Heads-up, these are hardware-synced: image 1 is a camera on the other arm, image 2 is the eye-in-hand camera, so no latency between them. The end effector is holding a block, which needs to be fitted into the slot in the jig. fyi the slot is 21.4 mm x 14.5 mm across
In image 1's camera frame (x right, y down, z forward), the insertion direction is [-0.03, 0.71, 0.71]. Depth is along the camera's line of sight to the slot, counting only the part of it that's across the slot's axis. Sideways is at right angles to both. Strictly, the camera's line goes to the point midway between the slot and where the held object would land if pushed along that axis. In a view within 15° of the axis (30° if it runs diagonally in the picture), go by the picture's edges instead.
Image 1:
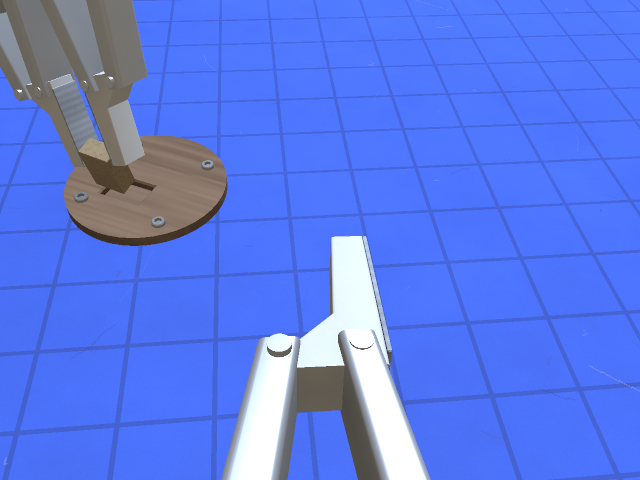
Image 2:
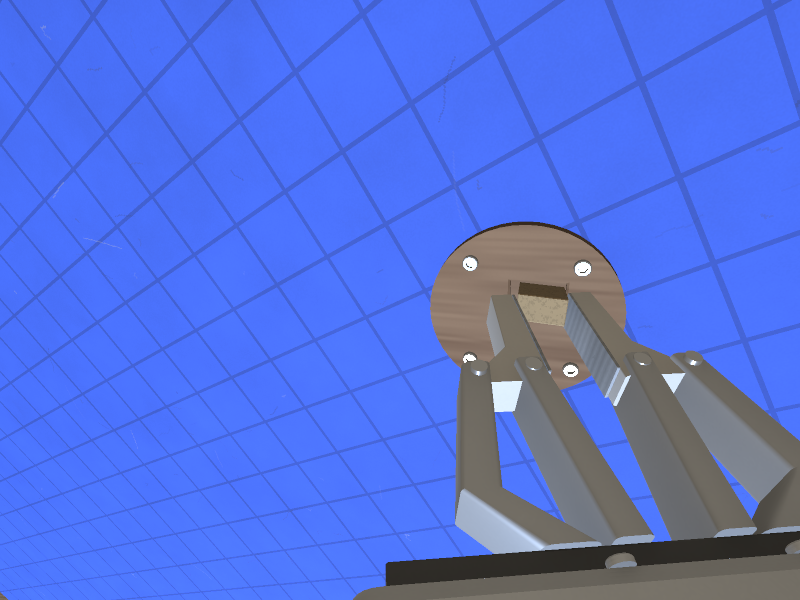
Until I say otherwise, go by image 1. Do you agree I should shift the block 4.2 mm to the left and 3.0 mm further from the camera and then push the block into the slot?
No. That move goes the wrong way. Tilt the block's rear end 10° to the right and 9° further from the camera, pivoting on its leading end. Turn it 4° anticlockwise, as seen from its rear end. Move the block 4.2 mm to the right and 3.0 mm further from the camera. Then slide it straight in.
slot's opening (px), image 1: [127, 189]
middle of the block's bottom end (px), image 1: [115, 182]
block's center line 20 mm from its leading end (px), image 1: [100, 154]
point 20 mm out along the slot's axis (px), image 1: [119, 156]
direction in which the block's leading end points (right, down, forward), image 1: [0.08, 0.55, 0.83]
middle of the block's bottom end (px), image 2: [540, 296]
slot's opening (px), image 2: [536, 299]
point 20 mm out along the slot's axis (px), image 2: [535, 322]
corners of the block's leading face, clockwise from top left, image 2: [519, 281], [564, 287], [560, 310], [516, 304]
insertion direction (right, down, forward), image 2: [0.30, -0.42, 0.86]
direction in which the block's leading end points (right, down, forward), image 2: [0.28, -0.21, 0.94]
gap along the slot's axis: 8.0 mm
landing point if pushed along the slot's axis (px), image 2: [540, 287]
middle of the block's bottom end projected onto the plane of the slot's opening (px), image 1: [119, 194]
